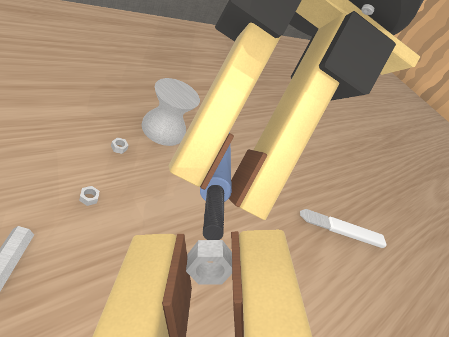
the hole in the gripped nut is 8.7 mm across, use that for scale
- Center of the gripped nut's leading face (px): (210, 253)
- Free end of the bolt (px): (213, 233)
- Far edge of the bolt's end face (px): (212, 241)
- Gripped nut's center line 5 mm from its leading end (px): (210, 266)
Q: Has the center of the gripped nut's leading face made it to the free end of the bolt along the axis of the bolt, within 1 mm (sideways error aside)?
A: No
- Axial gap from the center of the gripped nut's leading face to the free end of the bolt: 13.9 mm
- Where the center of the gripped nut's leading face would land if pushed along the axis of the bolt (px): (212, 225)
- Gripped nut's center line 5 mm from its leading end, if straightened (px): (209, 265)
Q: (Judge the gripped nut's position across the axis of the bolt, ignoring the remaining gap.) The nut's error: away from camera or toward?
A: Toward the camera.
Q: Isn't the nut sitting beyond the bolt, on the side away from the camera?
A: No
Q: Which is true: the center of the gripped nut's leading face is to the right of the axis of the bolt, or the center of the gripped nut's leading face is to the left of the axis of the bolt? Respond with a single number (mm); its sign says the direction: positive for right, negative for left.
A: -0.4
